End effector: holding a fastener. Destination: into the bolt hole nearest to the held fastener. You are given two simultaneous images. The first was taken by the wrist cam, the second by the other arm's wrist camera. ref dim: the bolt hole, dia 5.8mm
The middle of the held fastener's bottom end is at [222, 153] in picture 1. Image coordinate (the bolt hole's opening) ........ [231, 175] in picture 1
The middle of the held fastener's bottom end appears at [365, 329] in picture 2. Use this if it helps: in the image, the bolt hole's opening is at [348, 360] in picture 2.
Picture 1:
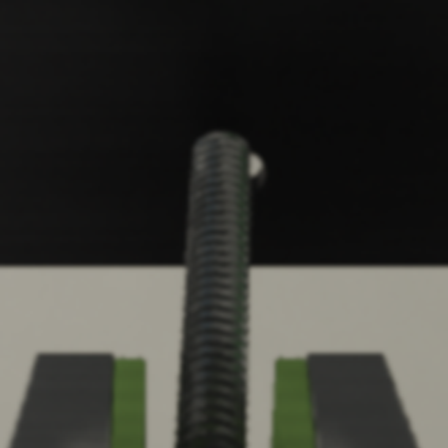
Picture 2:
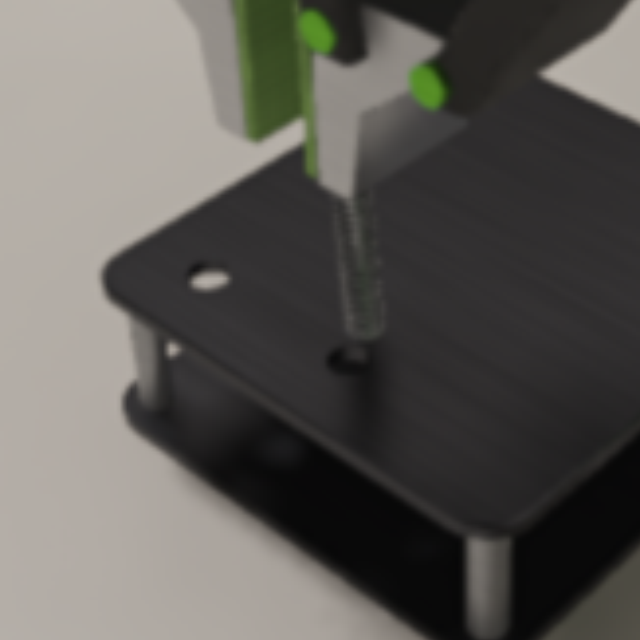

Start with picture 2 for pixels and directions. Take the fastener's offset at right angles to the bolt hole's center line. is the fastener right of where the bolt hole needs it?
yes
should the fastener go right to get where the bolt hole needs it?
no
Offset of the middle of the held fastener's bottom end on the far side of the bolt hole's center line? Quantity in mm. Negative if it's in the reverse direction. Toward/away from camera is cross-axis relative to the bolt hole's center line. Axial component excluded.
3
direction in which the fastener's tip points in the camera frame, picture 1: [0.06, -0.48, 0.87]
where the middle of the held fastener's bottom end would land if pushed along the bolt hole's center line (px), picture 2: [365, 341]
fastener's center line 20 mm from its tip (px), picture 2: [352, 199]
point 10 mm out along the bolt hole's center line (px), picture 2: [344, 299]
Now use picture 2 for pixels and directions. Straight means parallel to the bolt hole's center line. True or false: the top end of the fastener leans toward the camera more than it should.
False
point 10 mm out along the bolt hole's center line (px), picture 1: [235, 257]
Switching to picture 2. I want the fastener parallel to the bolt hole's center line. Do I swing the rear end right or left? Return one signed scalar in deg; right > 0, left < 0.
2
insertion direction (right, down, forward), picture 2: [-0.01, 0.77, 0.64]
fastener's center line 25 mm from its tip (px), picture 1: [213, 388]
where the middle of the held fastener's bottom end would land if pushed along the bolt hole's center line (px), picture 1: [221, 138]
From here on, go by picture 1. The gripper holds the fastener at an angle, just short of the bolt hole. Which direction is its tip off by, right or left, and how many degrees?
Right, 3 degrees
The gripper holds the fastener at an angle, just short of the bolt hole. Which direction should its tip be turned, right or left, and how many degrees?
Left, 3 degrees
